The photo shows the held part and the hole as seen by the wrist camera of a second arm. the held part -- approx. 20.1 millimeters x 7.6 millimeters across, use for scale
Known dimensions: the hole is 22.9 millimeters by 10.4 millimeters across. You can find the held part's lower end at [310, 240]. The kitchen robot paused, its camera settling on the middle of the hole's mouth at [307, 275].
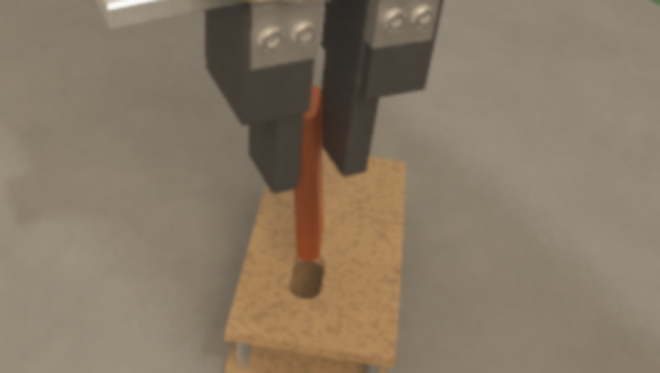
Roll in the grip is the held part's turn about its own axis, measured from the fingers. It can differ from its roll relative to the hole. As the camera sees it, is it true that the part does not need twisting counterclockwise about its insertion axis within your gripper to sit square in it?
No

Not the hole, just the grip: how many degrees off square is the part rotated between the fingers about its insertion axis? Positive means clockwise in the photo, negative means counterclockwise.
31°

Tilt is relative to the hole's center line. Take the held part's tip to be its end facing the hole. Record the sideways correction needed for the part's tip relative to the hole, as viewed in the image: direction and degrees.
Left, 7°

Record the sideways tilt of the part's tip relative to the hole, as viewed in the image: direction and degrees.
Right, 7°
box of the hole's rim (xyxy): [289, 252, 325, 299]
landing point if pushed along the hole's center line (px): [306, 267]
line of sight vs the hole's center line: 48°

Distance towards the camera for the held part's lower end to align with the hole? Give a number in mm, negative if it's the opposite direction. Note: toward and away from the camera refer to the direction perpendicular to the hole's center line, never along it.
4

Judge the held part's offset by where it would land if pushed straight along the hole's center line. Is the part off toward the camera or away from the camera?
away from the camera

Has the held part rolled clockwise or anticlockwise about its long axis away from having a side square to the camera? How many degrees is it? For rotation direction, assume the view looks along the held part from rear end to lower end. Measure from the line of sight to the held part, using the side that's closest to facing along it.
7° clockwise
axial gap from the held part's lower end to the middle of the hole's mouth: 12 mm

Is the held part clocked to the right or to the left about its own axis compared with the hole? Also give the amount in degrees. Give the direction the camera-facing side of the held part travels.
1° right
